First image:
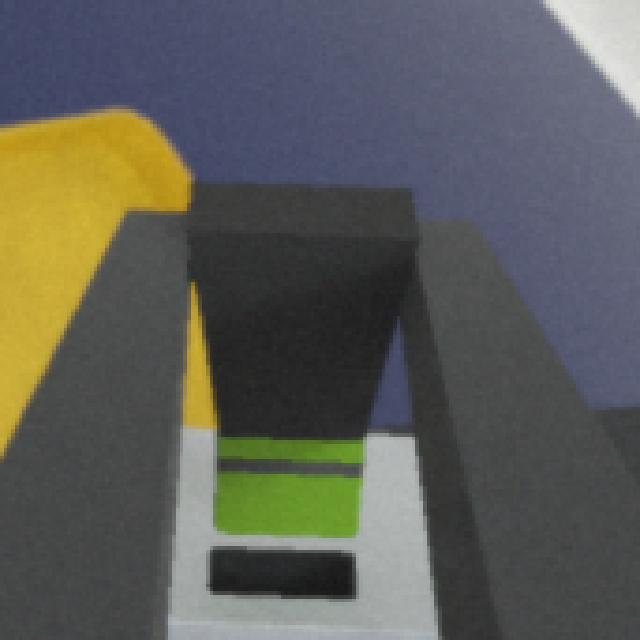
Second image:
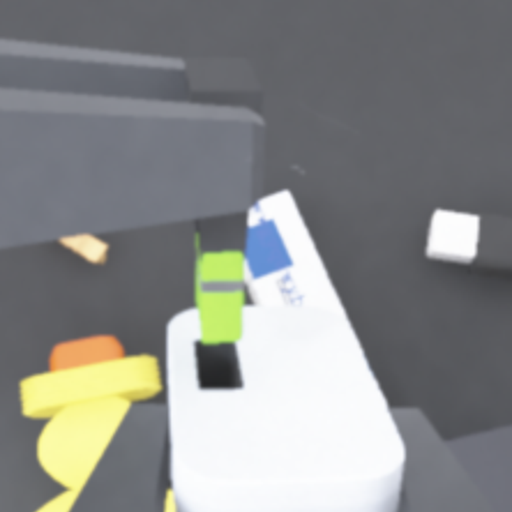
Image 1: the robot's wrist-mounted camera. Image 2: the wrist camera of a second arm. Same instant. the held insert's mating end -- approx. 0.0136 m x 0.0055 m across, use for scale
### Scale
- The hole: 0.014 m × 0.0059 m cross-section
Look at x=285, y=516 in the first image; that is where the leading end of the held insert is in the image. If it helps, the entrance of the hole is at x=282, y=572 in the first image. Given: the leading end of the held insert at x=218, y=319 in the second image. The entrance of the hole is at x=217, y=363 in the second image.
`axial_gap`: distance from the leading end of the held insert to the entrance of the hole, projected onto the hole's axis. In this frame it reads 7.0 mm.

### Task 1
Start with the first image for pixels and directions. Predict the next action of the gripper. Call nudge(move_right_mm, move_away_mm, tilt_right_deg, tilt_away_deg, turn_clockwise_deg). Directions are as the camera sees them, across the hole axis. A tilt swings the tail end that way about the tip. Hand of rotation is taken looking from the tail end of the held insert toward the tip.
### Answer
nudge(0.0, 0.0, 0, 0, 0)
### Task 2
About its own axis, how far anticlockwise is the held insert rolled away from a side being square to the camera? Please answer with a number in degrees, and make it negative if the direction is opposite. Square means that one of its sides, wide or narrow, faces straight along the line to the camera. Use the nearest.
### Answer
3
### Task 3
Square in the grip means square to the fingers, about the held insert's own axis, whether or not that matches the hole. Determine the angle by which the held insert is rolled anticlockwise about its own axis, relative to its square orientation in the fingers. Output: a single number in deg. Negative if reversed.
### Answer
0
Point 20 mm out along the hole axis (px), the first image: x=291, y=404
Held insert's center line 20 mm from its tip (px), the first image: x=294, y=340
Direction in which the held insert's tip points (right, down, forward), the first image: [-0.02, 0.92, 0.40]
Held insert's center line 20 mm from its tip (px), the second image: x=219, y=179
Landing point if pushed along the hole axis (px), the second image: x=217, y=363
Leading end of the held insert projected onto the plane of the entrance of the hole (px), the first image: x=282, y=572
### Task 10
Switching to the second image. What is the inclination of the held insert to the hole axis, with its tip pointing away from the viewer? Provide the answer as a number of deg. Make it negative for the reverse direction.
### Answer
0
